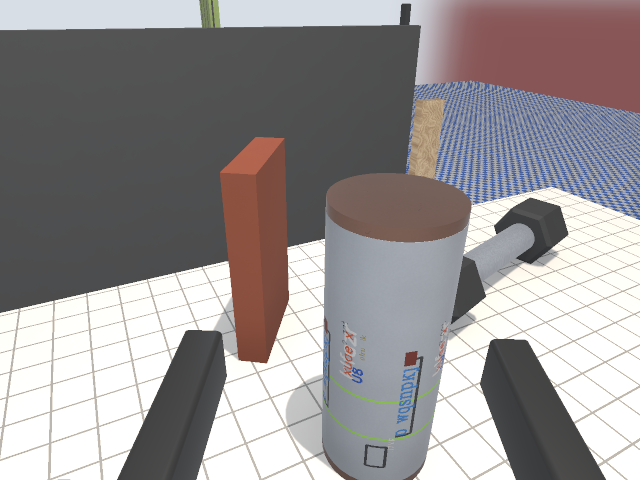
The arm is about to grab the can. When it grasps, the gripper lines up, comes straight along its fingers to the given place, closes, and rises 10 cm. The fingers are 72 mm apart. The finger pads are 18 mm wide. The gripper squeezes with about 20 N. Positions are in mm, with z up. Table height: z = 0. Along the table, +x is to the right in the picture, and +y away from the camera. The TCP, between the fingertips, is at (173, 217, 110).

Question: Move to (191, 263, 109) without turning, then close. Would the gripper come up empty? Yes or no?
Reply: Yes

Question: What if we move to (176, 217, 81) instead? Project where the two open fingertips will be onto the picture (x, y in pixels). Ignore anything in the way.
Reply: (244, 423) and (476, 431)

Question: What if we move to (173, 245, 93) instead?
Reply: (244, 336) and (449, 342)

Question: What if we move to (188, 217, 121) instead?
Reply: (278, 319) and (547, 327)

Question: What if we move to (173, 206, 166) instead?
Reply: (190, 176) and (552, 183)

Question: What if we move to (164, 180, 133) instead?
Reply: (129, 390) and (522, 403)

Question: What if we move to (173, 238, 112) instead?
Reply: (237, 303) and (463, 309)

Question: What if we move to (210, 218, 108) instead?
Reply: (355, 356) and (612, 364)

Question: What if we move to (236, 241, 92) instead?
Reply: (424, 345) and (635, 351)
